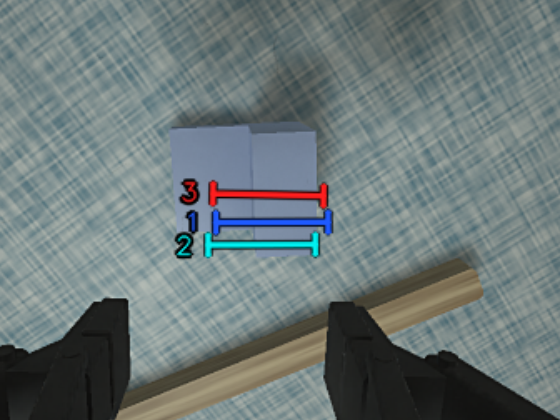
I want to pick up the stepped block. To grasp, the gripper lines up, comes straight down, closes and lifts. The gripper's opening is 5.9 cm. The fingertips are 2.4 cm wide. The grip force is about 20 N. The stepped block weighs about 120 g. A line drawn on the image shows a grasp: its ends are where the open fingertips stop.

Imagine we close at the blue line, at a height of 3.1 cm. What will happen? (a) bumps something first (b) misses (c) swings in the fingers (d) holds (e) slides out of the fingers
d
